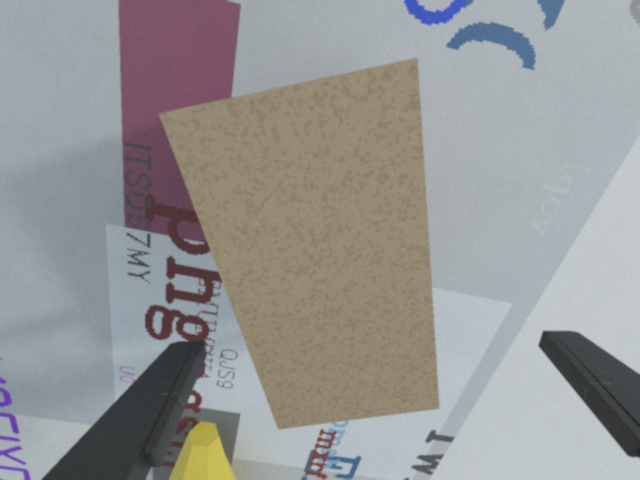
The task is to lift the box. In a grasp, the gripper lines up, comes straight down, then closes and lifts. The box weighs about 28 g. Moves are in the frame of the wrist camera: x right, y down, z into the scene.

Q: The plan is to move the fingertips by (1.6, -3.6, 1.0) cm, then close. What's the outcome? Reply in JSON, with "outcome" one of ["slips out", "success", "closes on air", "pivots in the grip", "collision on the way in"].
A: {"outcome": "collision on the way in"}

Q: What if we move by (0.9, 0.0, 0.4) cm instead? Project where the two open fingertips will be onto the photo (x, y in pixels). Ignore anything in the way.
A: (246, 341) and (564, 332)
